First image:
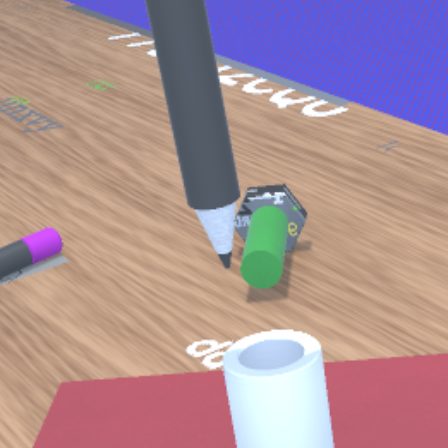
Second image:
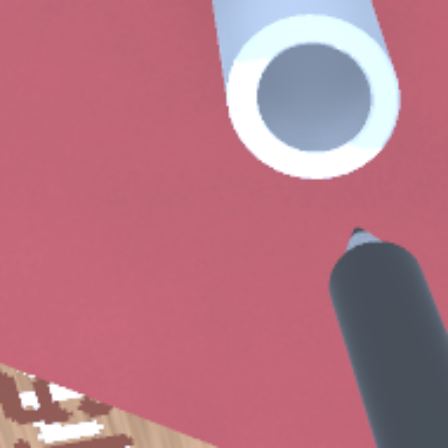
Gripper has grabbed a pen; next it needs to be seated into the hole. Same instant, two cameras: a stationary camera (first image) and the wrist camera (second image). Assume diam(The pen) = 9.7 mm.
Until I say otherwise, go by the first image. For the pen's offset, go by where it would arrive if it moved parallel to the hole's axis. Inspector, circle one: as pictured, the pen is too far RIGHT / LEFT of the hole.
Left
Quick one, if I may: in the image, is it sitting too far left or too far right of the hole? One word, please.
left
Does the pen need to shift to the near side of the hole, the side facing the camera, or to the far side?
near
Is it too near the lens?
No
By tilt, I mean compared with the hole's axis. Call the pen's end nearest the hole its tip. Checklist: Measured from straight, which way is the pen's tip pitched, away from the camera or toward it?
The tip is pitched 2° away from the camera.
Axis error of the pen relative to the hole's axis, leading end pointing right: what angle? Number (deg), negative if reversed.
2
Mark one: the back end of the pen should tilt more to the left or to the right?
right
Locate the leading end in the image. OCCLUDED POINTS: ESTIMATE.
(227, 267)
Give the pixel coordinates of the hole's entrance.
(271, 352)
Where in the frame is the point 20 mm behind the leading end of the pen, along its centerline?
(207, 166)
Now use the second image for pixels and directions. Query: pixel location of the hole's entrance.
(314, 100)
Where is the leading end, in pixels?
(357, 231)
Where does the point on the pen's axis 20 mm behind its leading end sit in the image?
(386, 311)
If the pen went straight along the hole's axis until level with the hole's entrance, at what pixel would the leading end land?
(343, 175)
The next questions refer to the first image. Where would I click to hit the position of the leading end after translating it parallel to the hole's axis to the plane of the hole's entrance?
(239, 339)
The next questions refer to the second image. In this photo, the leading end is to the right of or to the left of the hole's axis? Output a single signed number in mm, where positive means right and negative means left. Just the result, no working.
1
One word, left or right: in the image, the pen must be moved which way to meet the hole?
left
